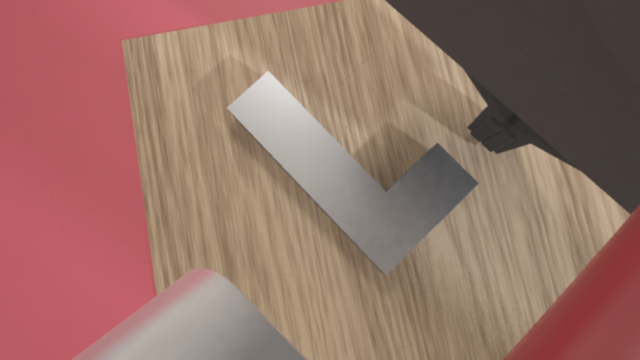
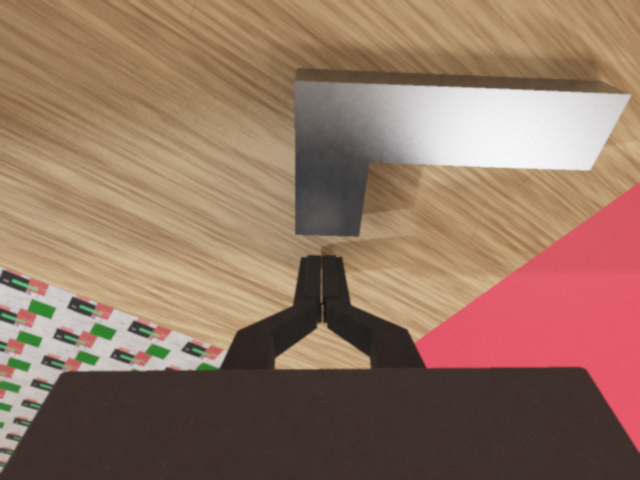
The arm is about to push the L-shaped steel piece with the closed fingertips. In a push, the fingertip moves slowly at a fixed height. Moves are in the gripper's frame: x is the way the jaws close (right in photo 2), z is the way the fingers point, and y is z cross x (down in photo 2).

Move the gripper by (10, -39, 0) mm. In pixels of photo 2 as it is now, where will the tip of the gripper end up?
(347, 191)

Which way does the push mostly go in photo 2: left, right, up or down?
up

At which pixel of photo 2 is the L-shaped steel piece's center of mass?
(416, 139)

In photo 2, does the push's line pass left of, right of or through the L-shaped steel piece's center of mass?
Left of it

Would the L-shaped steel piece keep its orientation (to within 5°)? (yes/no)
no

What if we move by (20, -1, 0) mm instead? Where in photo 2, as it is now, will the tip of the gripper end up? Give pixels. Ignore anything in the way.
(366, 266)

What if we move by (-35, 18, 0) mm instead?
(248, 298)
